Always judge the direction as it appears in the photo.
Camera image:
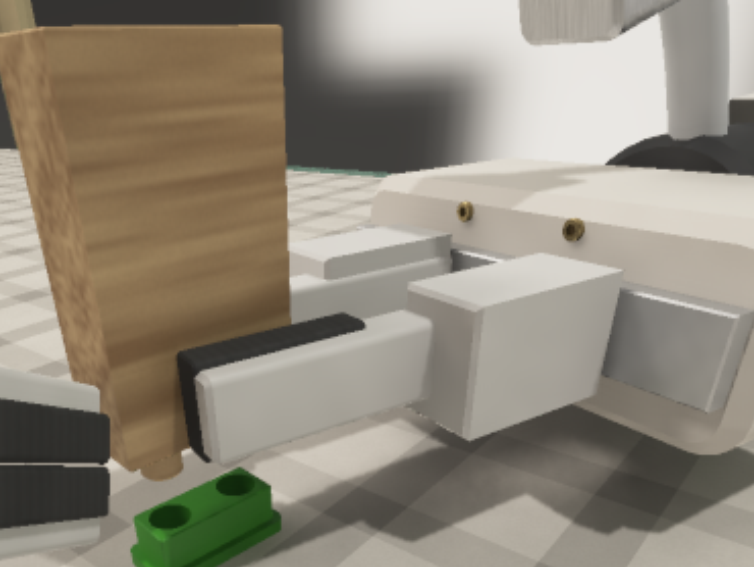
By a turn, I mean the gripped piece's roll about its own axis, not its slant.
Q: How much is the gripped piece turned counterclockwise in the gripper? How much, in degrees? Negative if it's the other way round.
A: 11
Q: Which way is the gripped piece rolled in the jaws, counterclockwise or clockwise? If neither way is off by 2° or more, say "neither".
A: Counterclockwise
